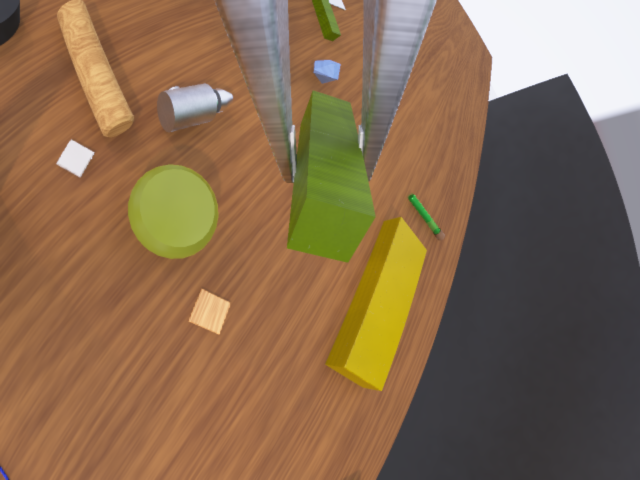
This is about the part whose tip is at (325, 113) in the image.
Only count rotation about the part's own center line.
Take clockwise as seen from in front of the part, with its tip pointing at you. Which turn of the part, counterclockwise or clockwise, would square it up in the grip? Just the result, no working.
Clockwise
